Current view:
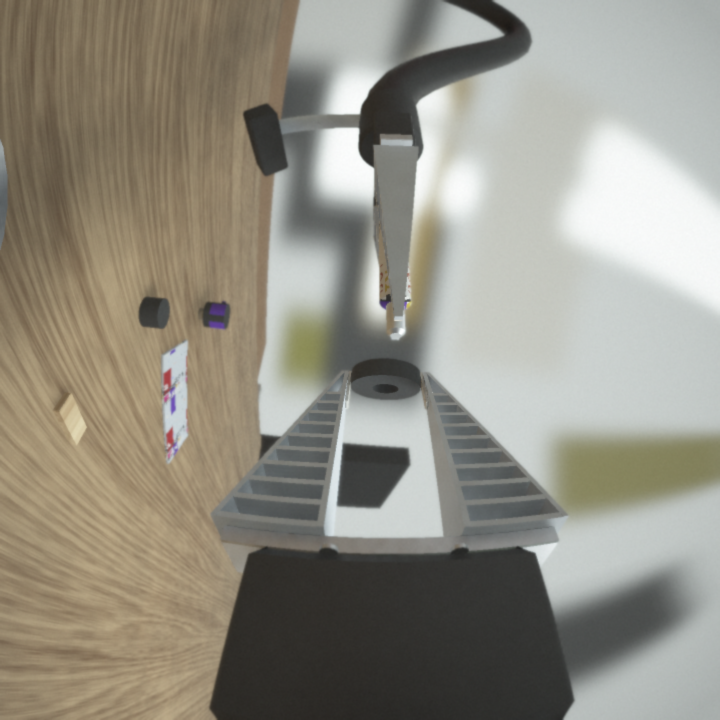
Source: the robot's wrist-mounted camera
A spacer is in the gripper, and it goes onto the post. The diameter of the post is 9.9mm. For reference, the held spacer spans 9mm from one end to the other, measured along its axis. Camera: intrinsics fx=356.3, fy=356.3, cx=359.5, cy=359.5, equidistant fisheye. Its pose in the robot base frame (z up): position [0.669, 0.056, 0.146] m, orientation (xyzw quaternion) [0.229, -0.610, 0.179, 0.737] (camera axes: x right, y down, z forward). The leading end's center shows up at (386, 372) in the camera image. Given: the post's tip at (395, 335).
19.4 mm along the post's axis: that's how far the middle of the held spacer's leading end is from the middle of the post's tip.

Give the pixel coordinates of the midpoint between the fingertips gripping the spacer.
(385, 374)
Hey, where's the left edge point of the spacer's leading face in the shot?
(351, 371)
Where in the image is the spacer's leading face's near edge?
(385, 357)
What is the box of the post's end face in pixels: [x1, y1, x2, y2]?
[390, 333, 401, 338]
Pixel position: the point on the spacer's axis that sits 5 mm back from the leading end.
(385, 382)
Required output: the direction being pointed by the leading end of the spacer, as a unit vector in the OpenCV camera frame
[0.07, -0.90, 0.42]
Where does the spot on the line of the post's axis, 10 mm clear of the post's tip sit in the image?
(396, 353)
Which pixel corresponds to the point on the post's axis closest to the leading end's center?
(396, 370)
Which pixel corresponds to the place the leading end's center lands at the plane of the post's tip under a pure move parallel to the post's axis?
(386, 338)
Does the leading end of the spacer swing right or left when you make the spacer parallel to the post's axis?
Left
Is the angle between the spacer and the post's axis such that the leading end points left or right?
Right
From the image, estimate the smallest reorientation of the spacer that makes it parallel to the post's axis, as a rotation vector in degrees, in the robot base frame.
[2, 0, -1]
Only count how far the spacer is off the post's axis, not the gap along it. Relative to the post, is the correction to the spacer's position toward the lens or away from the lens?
Toward the lens
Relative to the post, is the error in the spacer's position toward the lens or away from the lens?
Away from the lens
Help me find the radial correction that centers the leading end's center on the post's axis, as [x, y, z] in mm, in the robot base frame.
[4.0, 0.5, 4.2]
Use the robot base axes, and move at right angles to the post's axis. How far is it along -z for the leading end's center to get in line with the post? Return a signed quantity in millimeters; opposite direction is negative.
-4.2
